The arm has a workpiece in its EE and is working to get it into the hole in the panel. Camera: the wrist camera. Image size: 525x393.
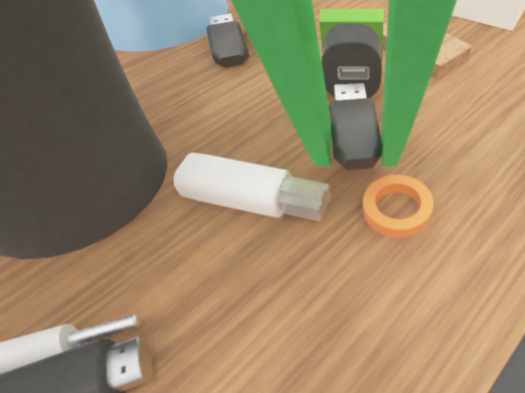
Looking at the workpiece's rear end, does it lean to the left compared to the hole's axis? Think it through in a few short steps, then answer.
Leading end at (349, 88)
30 mm back along its center line: (356, 138)
If it were straight, that would be at (346, 139)
The difference has a component of 9.2 px to the right
At about 2.76 px/mm, that's 9.2 / 2.76 = 3.3 mm
Its rear end leans asin(3.3 / 30) = 6° that way, so its leading end points to the left
So: no

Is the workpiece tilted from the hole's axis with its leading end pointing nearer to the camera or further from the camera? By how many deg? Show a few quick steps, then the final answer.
If it were straight, the workpiece would be seen about 35° from end-on
It's seen about 34° from end-on
Its rear end leans 35 - 34 = 1° nearer to the camera, so its leading end points further from the camera
So: further, 1°

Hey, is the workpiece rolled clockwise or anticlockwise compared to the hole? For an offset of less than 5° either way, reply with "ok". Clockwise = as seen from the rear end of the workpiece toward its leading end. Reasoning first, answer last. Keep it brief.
Across its leading end, its midline runs from (334, 89) to (363, 87)
Matched to the hole, that would run from (334, 89) to (363, 87)
So it's rolled about 0°
So: ok

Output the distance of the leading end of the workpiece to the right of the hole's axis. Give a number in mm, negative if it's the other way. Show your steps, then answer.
Leading end at (349, 88), hole at (353, 73)
Gap along the axis ≈ 11.1 mm
Pushed straight in, it lands at (349, 72)
Its miss has a component of 3.6 px to the left
Scale that way ≈ 2.36 px/mm
Offset = 3.6 / 2.36 = 1.5 mm
So: -1.5
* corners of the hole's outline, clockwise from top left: (338, 67), (368, 67), (368, 78), (339, 78)
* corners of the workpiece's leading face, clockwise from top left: (334, 84), (363, 82), (363, 92), (334, 94)
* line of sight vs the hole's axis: 33°
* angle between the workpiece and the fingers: 73°
